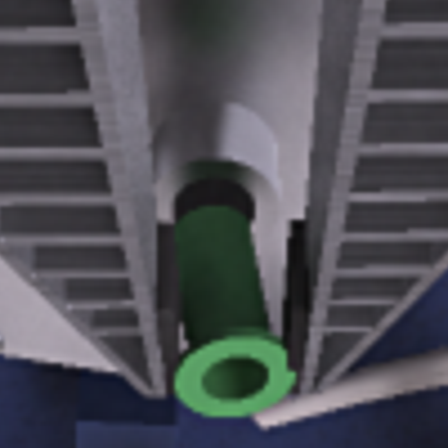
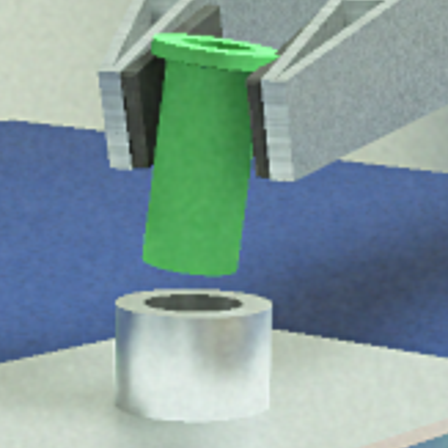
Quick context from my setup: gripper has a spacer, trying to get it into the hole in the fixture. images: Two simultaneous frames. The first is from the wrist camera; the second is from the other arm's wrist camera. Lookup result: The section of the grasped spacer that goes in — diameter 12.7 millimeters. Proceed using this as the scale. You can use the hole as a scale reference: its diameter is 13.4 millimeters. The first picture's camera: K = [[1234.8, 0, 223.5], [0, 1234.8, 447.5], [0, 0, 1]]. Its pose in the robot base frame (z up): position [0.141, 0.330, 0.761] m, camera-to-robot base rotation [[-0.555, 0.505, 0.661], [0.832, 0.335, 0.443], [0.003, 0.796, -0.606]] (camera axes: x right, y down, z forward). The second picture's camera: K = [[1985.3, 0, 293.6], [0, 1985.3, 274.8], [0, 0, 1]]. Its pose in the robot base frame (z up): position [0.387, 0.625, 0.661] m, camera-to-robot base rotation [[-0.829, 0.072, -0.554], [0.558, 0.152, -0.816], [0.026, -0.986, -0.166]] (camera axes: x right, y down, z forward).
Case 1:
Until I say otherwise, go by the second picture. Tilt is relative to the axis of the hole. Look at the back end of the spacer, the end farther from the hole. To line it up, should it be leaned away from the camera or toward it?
Away
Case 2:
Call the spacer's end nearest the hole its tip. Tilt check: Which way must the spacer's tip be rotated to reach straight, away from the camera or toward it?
The tip must be rotated 3° toward the camera.
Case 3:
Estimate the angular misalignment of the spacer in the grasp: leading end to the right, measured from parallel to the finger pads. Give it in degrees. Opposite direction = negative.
-7
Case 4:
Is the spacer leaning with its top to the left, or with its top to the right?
Top to the right
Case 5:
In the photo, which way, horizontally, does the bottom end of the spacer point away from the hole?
Left
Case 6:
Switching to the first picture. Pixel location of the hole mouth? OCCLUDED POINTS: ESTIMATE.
(213, 210)
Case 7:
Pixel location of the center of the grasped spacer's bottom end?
(211, 237)
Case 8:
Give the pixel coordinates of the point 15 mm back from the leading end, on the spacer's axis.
(223, 306)
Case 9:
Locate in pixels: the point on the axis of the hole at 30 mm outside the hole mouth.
(213, 353)
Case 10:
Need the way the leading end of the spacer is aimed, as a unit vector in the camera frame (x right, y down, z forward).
[-0.12, -0.79, 0.60]
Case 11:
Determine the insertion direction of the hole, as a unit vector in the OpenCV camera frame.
[0.00, -0.80, 0.61]
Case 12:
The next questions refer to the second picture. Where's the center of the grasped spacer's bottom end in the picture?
(189, 263)
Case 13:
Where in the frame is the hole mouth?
(193, 302)
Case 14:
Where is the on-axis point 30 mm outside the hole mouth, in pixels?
(197, 76)
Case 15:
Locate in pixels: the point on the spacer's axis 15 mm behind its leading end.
(204, 152)
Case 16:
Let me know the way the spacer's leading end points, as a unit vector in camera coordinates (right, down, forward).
[-0.14, 0.97, 0.21]
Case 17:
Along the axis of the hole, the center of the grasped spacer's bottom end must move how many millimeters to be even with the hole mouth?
5.3 mm
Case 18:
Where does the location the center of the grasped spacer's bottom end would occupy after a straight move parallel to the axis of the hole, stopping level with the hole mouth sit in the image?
(188, 303)
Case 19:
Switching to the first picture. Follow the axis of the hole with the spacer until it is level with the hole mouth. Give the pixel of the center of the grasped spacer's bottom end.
(211, 213)
